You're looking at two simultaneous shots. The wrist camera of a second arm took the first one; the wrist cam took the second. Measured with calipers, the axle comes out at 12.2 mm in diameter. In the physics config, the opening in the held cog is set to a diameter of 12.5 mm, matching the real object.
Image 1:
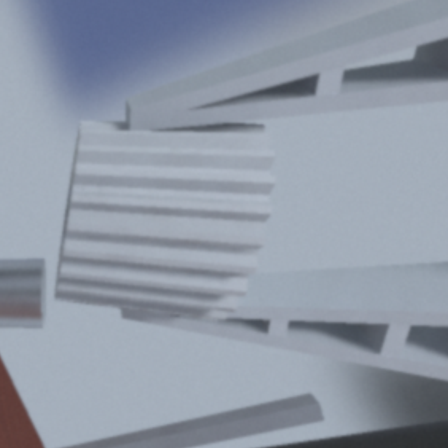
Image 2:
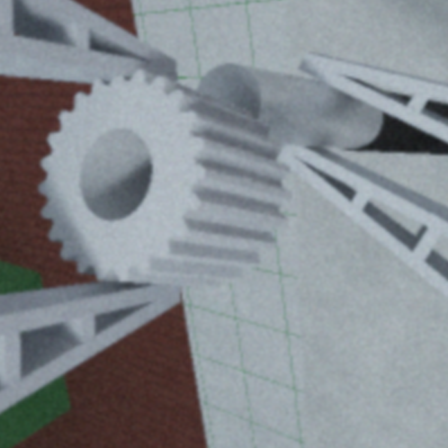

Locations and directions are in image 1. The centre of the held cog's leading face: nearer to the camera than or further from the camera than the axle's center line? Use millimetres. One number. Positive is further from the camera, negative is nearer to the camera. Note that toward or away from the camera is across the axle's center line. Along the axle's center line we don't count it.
-6
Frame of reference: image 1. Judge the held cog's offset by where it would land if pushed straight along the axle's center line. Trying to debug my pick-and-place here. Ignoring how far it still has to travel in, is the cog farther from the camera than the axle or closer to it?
Closer
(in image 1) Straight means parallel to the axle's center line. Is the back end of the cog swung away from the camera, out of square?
Yes
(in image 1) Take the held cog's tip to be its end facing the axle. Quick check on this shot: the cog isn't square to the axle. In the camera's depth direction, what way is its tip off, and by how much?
Toward the camera, 4°
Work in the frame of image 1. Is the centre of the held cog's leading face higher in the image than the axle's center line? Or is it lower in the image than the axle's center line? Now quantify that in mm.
13 mm higher
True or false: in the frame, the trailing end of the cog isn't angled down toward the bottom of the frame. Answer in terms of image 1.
False
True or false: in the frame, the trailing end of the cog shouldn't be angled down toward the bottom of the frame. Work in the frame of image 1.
True
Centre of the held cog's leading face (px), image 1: (66, 213)
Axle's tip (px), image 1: (43, 293)
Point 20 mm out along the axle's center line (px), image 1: (178, 293)
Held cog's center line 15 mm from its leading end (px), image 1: (174, 220)
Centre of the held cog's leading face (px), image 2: (207, 195)
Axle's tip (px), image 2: (226, 102)
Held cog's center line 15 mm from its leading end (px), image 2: (148, 182)
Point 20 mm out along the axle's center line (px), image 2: (147, 93)
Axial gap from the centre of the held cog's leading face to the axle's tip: 4 mm
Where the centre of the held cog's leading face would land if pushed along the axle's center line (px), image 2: (221, 194)
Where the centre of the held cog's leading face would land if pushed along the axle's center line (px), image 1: (41, 214)
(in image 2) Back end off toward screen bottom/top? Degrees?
Toward screen top, 8°
